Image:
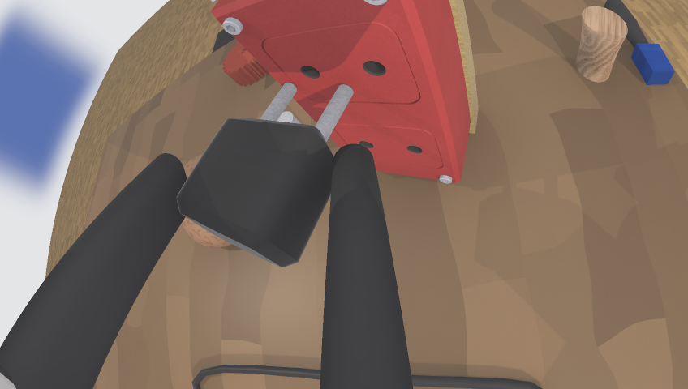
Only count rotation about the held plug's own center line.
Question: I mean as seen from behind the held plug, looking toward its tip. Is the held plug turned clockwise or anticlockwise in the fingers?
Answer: anticlockwise
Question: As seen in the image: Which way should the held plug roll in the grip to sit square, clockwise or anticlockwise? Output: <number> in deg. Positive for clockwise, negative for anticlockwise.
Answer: 18
